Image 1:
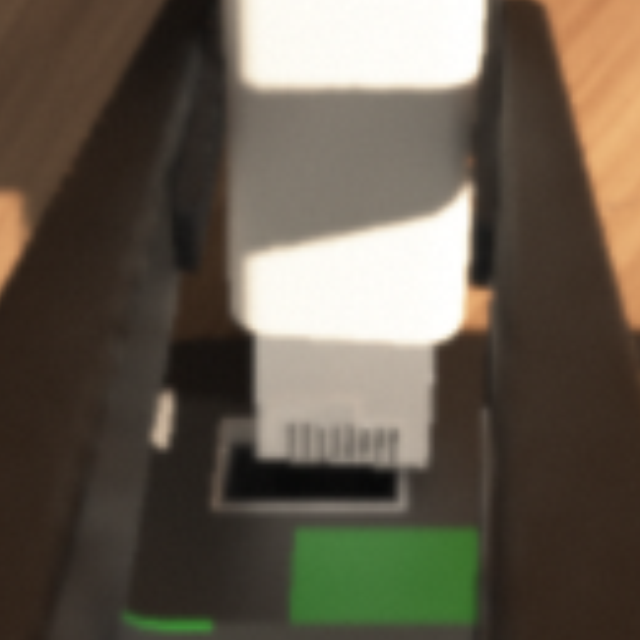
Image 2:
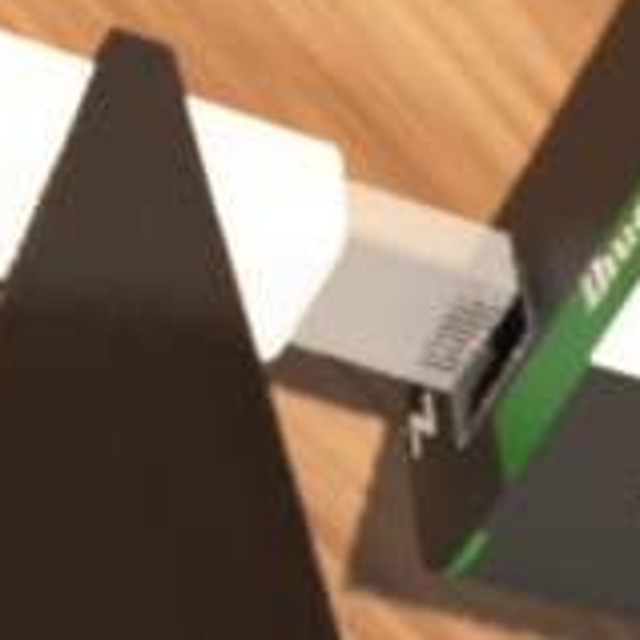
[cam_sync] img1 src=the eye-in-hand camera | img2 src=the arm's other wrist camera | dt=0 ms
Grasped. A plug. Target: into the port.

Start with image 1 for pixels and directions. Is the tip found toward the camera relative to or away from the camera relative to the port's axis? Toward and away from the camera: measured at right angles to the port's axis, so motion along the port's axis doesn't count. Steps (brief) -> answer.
Image 1: tip at [346, 428], port at [311, 464]
Image 2: tip at [479, 314], port at [489, 355]
Let g be the gap along the axis, d the offset away from image 1's camera, and s the offset to the right in image 1
s ≈ 2.5 mm
In image 1 it looks 2.3 mm out along the axis: 0.66 g + 0.75 d - 0.01 s = 2.3
In image 2 it looks 1.6 mm out along the axis: 0.93 g + 0.3 d - 0.2 s = 1.6
Solving: g = 1.8 mm, d = 1.6 mm
Answer: Away
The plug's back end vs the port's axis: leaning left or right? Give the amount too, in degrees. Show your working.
Tip at [346, 428]
30 mm back along its center line: [354, 99]
If it were straight, that would be at [335, 98]
The difference has a component of 19.0 px right
At about 16.32 px/mm, that's 19.0 / 16.32 = 1.2 mm
Its back end leans asin(1.2 / 30) = 2° that way, so its tip points left
Answer: Right, 2°
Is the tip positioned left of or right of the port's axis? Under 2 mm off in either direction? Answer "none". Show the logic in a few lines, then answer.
Tip at [346, 428], port at [311, 464]
Gap along the axis ≈ 1.8 mm
Pushed straight in, it lands at [346, 445]
Its miss has a component of 35.7 px right
Scale that way ≈ 14.31 px/mm
Offset = 35.7 / 14.31 = 2.5 mm
Answer: Right
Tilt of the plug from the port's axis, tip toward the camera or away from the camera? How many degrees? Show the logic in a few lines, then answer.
Tip at [346, 428]
30 mm back along its center line: [354, 99]
If it were straight, that would be at [335, 98]
The difference has a component of 1.5 px toward the camera
At about 10.4 px/mm, that's 1.5 / 10.4 = 0.1 mm
Its back end leans asin(0.1 / 30) = 0° that way
Answer: 0°
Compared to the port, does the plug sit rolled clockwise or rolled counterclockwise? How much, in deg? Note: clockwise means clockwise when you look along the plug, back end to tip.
Clockwise, 2°
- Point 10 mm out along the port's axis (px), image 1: [306, 364]
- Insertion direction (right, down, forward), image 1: [-0.03, 0.78, 0.63]
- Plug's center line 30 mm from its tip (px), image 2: [121, 196]
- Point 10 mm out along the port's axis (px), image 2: [372, 322]
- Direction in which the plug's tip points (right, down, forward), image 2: [0.92, 0.31, 0.23]
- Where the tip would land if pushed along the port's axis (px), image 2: [500, 320]
